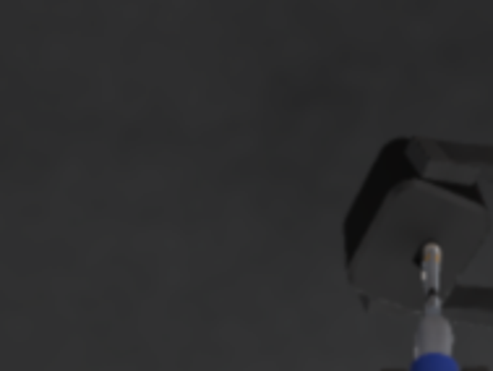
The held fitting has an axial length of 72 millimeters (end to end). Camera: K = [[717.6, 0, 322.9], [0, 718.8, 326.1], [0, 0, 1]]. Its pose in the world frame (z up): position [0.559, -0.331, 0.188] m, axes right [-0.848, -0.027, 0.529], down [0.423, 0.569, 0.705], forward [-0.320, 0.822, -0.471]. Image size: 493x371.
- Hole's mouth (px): [426, 254]
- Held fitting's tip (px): [430, 256]
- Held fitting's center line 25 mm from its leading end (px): [431, 304]
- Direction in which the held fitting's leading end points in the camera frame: [0.10, -0.64, 0.76]
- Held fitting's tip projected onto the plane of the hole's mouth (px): [428, 249]
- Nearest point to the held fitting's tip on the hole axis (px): [427, 260]
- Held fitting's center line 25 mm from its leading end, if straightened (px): [442, 300]

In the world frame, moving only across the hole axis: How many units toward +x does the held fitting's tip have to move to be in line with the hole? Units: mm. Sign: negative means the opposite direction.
1

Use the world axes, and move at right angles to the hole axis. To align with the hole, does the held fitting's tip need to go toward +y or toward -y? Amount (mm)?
+y, 2 mm

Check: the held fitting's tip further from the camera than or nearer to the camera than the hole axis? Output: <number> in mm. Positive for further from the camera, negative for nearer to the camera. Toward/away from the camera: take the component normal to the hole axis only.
-1

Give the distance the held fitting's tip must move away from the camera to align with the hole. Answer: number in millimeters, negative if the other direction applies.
1

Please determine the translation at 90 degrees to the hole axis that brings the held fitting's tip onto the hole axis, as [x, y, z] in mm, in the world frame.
[1.0, 1.7, 0.1]

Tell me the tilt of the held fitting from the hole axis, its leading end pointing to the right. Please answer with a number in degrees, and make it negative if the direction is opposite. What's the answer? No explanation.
7

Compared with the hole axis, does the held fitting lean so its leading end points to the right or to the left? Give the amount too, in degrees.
Right, 7°

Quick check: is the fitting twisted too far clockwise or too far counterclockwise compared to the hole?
counterclockwise

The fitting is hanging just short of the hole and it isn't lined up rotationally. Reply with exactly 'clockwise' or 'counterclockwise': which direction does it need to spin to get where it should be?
clockwise

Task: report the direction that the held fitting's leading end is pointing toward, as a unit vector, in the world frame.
[-0.60, 0.25, -0.76]
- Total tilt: 7°
